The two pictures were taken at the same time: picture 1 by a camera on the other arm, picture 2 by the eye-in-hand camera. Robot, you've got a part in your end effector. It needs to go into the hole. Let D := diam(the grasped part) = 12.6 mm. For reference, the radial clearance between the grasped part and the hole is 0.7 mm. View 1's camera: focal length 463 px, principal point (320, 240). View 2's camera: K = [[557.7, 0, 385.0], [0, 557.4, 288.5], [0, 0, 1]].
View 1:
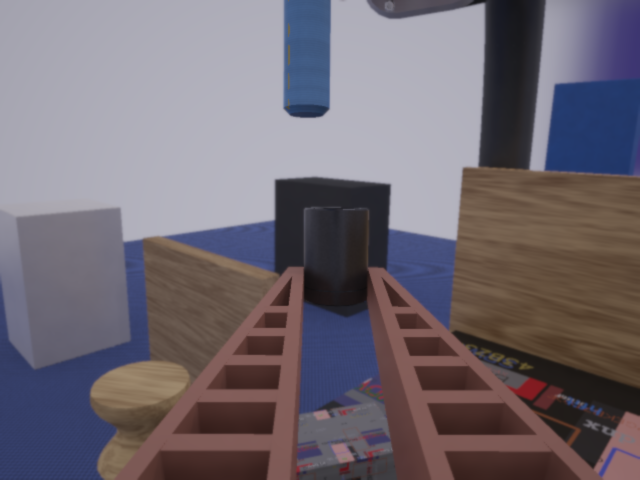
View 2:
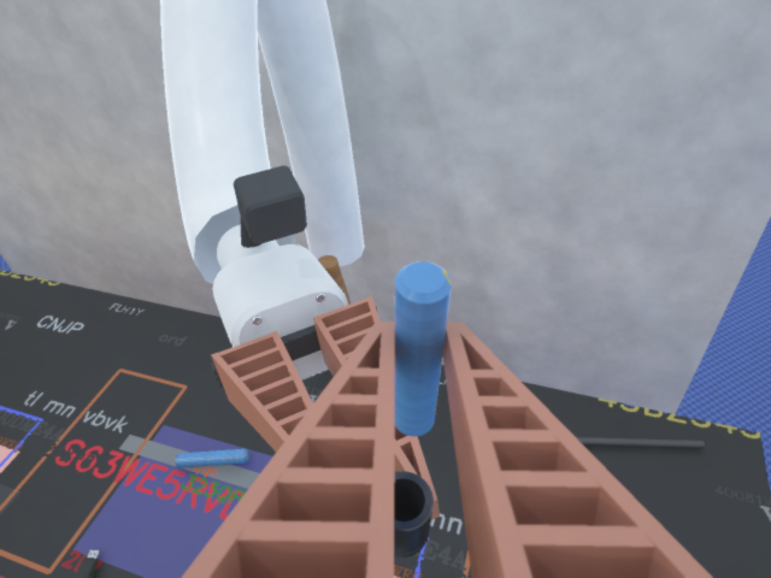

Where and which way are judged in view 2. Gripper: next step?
Move the part 1.6 mm left and 14.8 mm towards the camera. Then slide it straight in.
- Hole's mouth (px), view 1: (336, 208)
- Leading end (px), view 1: (306, 115)
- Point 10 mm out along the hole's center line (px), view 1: (336, 174)
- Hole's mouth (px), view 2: (403, 499)
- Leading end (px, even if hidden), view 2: (413, 420)
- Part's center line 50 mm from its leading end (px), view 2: (420, 317)
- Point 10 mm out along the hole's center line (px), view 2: (404, 487)
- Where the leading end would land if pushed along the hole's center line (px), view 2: (411, 456)
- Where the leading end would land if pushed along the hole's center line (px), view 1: (305, 209)

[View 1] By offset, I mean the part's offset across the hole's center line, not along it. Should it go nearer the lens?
No
